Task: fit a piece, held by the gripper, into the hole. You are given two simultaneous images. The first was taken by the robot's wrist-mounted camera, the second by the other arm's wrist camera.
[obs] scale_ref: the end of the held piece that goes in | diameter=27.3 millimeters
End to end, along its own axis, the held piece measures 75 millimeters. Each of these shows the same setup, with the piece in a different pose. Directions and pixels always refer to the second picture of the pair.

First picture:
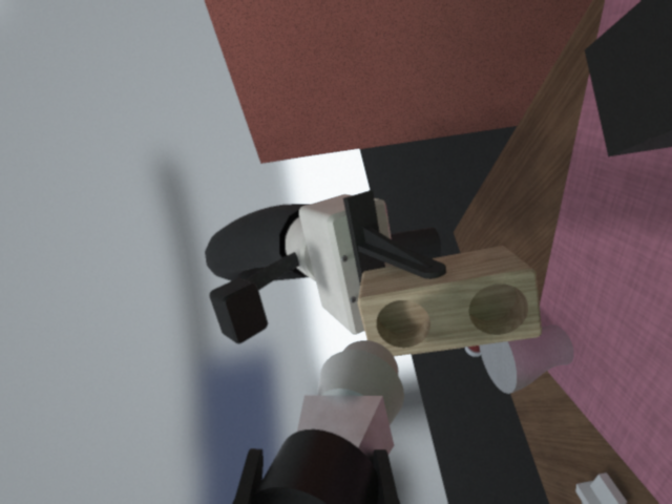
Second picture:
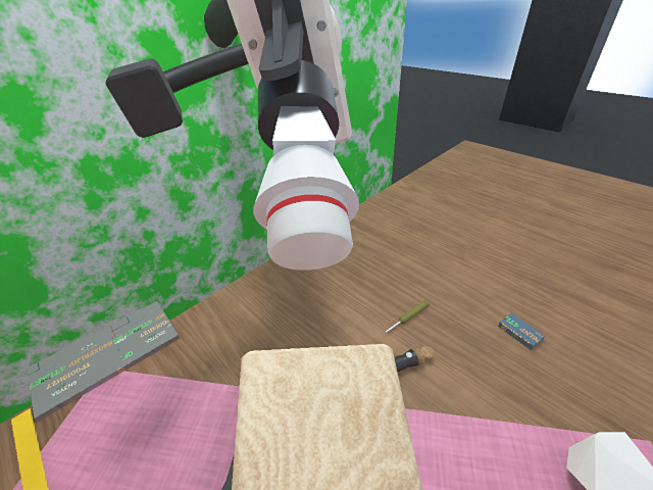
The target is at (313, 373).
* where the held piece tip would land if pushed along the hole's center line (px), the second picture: (318, 351)
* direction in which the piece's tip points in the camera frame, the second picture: [0.11, 0.87, -0.47]
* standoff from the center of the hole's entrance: 32.2 mm

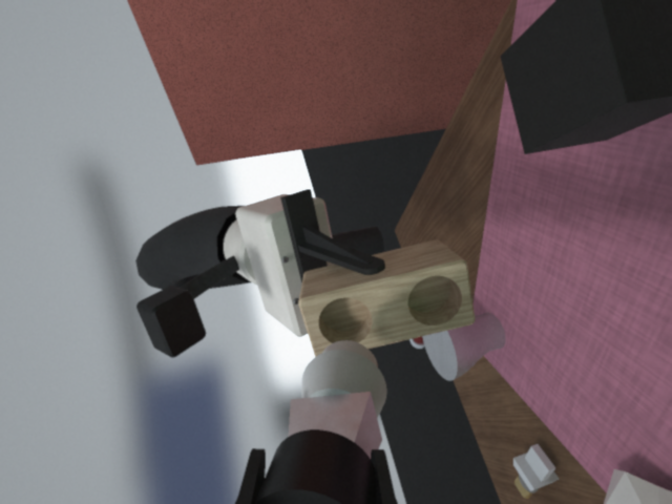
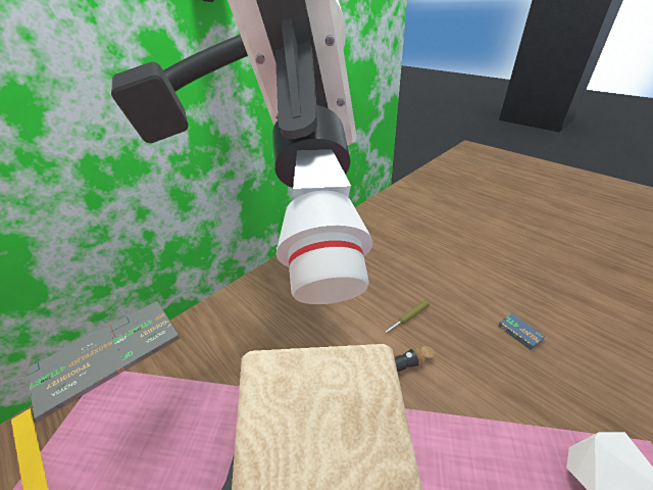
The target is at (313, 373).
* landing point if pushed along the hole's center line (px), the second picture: (339, 370)
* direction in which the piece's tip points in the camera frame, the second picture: [0.13, 0.88, -0.46]
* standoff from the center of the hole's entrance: 26.8 mm

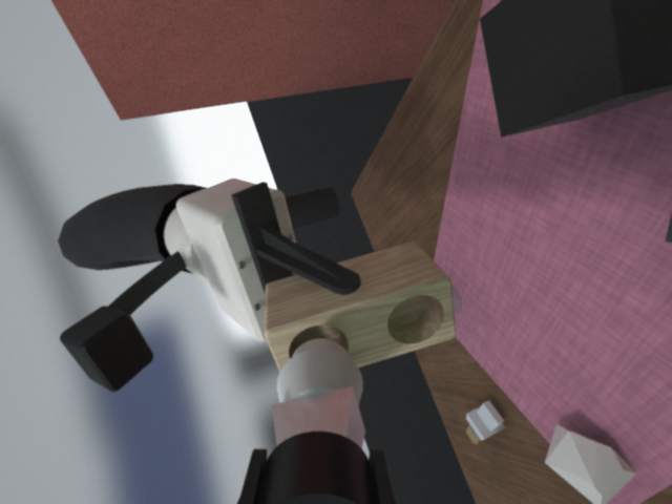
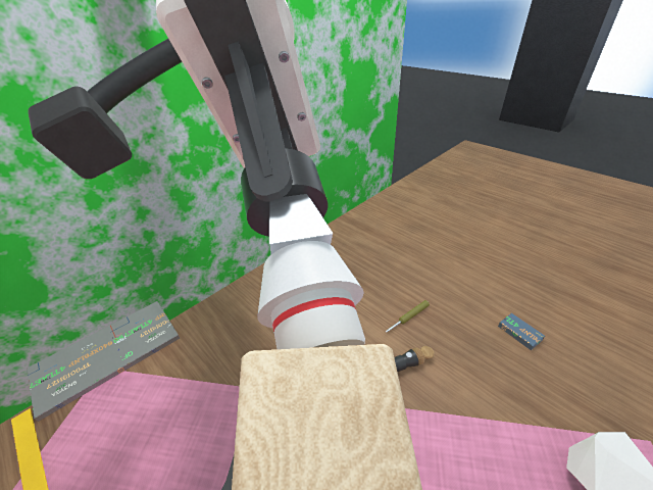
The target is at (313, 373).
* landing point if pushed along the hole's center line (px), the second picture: (325, 372)
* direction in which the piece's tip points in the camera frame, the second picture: [0.25, 0.82, -0.51]
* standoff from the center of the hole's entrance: 5.1 mm
